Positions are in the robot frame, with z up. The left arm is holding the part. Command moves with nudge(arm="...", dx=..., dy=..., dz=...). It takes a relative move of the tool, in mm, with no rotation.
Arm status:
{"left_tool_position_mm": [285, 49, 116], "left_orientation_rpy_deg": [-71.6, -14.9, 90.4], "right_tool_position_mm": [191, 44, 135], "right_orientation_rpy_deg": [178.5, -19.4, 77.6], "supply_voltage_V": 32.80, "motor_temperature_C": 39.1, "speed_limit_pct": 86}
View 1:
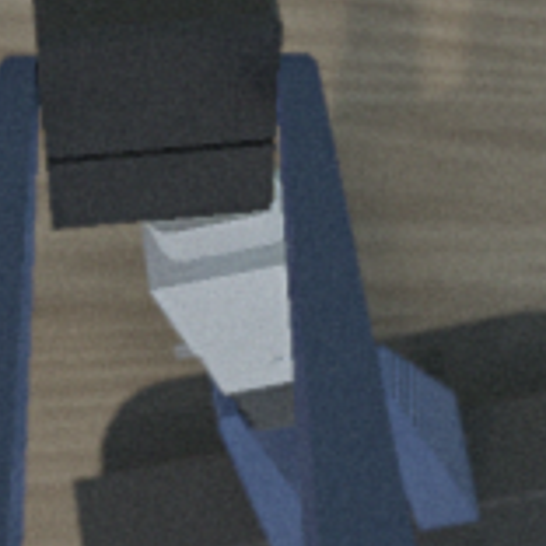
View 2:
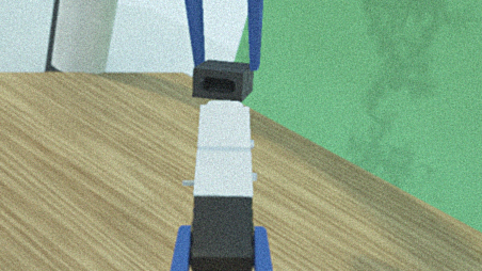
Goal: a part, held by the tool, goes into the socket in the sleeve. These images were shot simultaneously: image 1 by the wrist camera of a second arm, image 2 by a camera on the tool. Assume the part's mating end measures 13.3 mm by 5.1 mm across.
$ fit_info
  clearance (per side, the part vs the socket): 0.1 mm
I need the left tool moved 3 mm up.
nudge(arm="left", dx=0, dy=0, dz=3)
